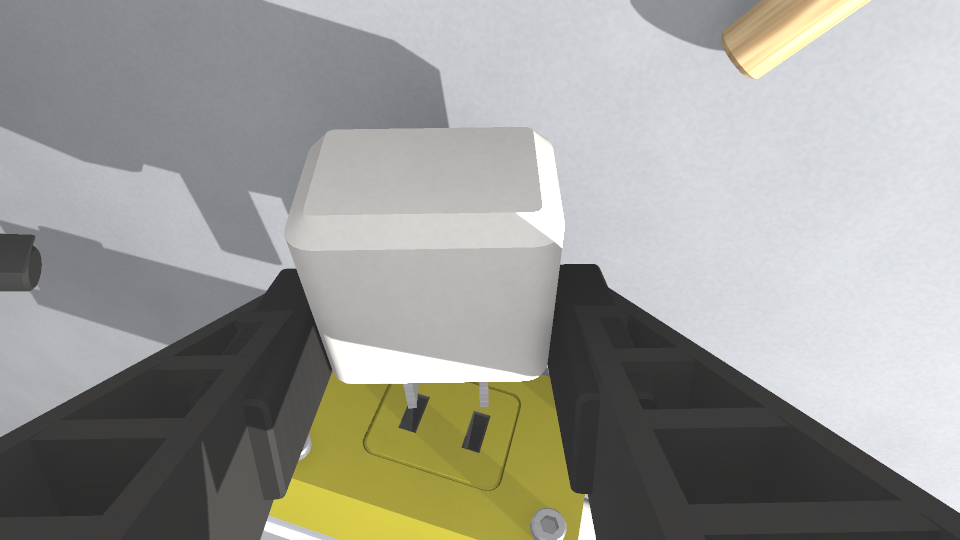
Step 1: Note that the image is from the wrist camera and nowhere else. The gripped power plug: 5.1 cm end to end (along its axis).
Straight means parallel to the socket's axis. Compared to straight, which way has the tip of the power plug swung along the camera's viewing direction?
Away from the camera
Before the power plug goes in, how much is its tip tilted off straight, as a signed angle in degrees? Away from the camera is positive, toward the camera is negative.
+2°
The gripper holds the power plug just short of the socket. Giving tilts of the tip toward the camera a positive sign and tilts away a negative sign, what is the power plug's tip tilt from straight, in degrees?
-2°
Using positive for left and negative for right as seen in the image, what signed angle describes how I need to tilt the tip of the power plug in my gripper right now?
7°
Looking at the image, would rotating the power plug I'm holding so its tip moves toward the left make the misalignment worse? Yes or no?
No
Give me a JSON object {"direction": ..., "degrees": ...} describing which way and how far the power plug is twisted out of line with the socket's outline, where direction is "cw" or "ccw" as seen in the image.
{"direction": "ccw", "degrees": 16}
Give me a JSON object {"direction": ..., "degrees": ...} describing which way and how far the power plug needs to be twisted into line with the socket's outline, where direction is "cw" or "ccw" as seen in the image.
{"direction": "cw", "degrees": 16}
